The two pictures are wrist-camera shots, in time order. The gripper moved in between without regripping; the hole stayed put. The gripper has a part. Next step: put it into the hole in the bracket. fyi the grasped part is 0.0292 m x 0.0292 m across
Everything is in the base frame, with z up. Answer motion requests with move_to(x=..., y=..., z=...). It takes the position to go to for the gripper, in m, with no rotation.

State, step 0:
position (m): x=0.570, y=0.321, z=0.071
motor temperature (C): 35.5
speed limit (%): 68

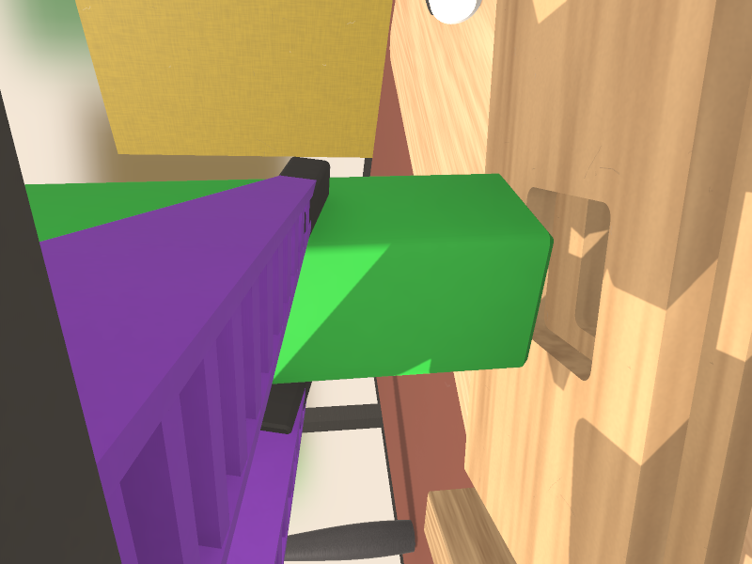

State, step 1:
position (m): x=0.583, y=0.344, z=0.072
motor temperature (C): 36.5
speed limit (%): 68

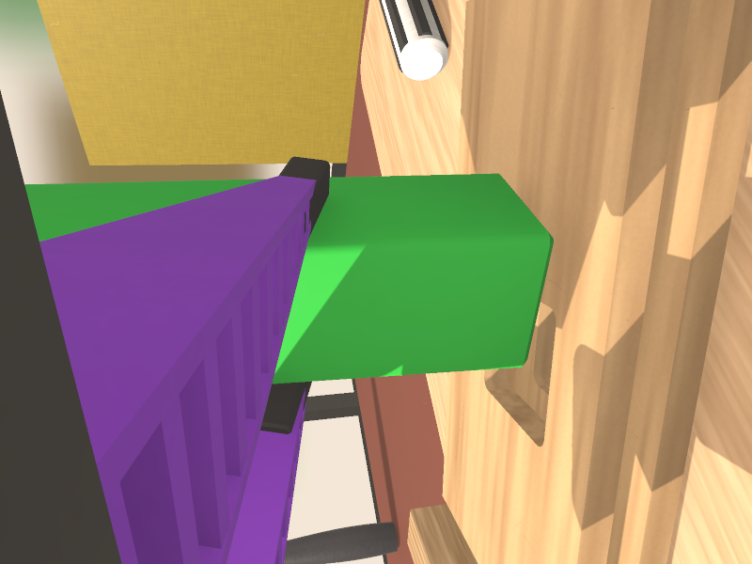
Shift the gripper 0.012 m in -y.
move_to(x=0.583, y=0.332, z=0.072)

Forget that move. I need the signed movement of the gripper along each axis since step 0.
x=0.013, y=0.023, z=0.001

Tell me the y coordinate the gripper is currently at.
0.344
